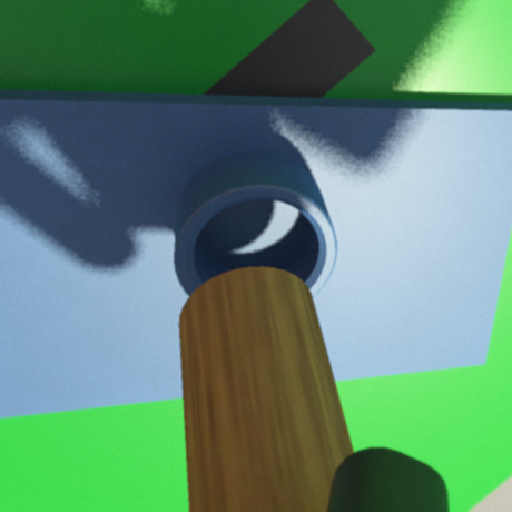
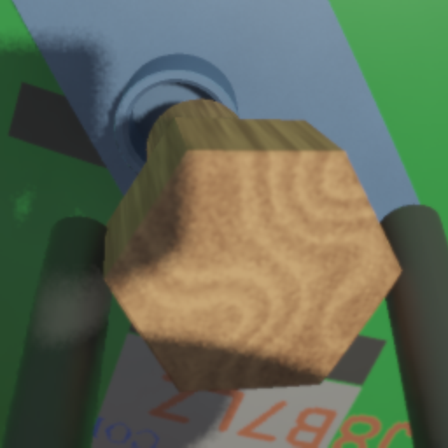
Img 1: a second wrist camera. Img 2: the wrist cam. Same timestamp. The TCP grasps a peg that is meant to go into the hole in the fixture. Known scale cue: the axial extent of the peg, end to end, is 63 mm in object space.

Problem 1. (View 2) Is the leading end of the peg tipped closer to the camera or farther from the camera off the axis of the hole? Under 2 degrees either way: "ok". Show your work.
Leading end at (198, 150)
50 mm back along its center line: (241, 241)
If it were straight, that would be at (195, 283)
The difference has a component of 42.3 px closer to the camera
At about 6.33 px/mm, that's 42.3 / 6.33 = 6.7 mm
Its tail end leans asin(6.7 / 50) = 8° that way, so its leading end points farther from the camera
Answer: Farther
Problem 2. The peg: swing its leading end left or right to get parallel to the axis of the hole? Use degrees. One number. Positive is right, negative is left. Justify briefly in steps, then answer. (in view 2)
Leading end at (198, 150)
50 mm back along its center line: (241, 241)
If it were straight, that would be at (195, 283)
The difference has a component of 42.0 px right
At about 7.46 px/mm, that's 42.0 / 7.46 = 5.6 mm
Its tail end leans asin(5.6 / 50) = 6° that way, so its leading end points left
Answer: 6
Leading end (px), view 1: (248, 316)
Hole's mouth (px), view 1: (258, 257)
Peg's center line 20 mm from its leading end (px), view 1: (265, 420)
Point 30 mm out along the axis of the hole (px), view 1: (275, 374)
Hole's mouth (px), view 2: (176, 131)
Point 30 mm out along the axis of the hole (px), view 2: (170, 189)
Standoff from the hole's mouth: 10.8 mm
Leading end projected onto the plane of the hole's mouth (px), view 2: (199, 131)
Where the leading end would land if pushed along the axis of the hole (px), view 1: (244, 278)
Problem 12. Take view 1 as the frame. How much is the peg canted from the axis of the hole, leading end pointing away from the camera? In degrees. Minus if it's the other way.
-10
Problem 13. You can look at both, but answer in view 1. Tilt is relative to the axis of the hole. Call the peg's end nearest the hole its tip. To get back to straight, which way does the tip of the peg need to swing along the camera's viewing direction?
Away from the camera
